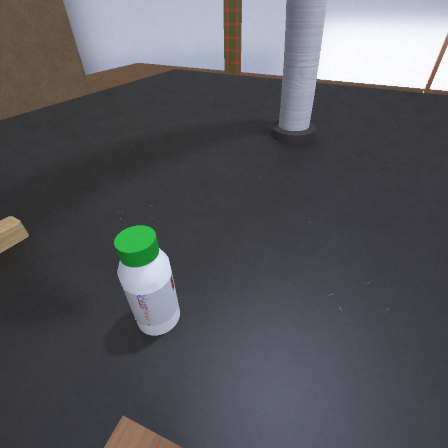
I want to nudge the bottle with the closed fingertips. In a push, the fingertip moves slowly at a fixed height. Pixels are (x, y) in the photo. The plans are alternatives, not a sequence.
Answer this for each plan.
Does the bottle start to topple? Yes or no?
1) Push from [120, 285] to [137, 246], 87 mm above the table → Yes
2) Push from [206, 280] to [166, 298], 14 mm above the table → No
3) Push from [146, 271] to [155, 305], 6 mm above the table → No
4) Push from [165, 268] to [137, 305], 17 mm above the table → No
